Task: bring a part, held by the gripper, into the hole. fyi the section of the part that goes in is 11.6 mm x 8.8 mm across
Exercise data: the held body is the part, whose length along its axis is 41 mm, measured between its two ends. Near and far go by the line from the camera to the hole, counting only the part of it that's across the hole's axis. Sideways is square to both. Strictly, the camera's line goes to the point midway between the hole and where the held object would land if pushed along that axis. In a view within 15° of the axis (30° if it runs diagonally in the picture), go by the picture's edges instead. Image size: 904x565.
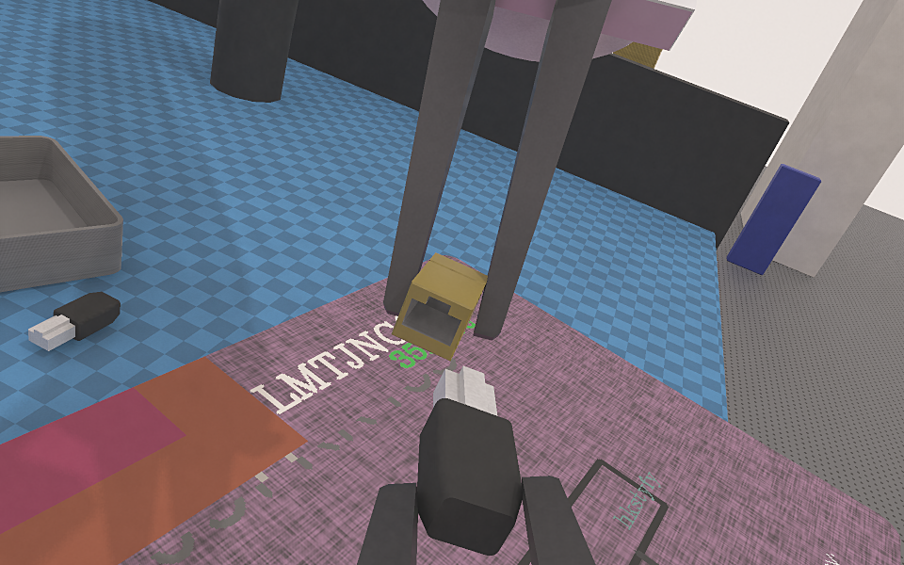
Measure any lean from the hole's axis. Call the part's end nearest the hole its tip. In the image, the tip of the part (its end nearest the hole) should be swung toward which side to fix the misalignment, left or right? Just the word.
right

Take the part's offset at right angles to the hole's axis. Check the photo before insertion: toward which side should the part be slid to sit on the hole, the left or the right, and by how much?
The left, 13 mm

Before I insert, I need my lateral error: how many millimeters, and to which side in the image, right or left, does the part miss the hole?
13 mm, right

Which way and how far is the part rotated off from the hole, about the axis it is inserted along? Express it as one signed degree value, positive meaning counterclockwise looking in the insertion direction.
-2°

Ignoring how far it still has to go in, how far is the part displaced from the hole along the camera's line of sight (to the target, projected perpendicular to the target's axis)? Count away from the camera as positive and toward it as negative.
+9 mm
